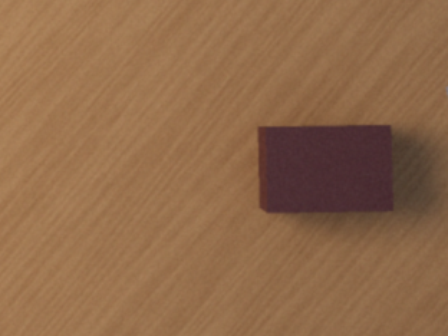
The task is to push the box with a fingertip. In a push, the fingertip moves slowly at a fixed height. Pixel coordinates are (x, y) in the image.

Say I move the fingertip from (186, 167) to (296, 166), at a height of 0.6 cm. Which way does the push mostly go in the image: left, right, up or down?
right

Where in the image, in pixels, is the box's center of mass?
(323, 167)

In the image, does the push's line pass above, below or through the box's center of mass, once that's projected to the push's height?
Through it

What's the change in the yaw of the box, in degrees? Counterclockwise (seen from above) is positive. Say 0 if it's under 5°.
0
